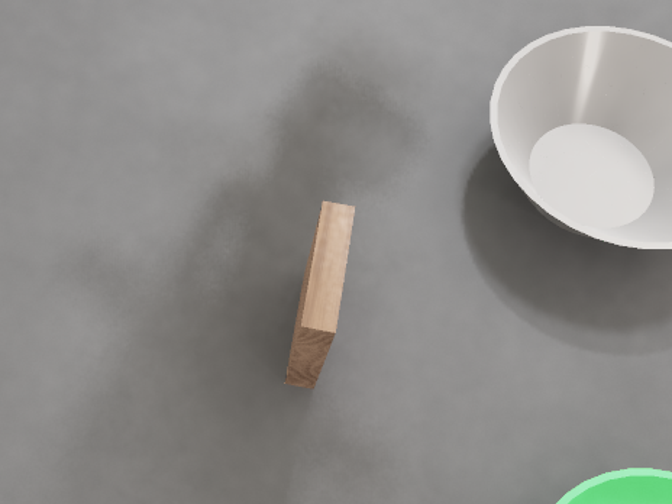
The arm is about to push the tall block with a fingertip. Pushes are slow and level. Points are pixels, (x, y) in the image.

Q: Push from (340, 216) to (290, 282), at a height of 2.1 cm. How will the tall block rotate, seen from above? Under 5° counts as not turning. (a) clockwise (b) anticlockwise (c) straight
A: b
